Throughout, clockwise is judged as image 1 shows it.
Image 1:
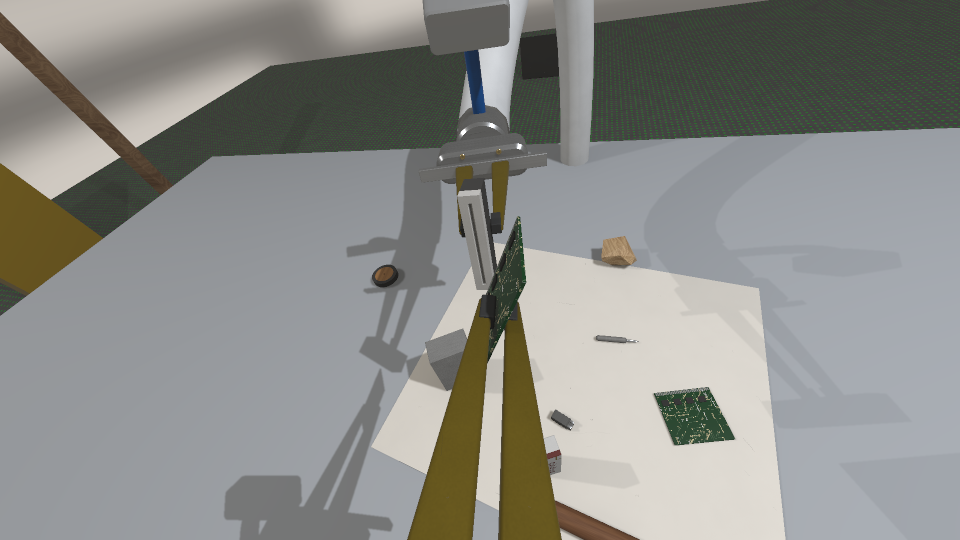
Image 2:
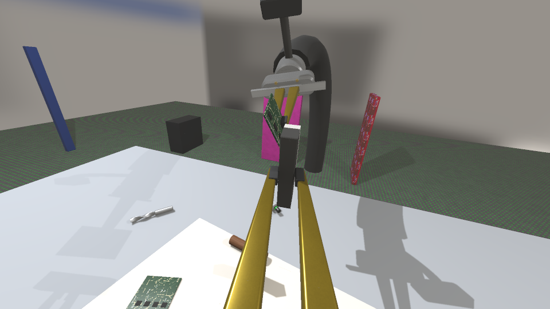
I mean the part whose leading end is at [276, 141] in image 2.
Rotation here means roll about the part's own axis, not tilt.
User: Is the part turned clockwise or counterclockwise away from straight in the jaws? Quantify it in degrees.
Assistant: 14° clockwise
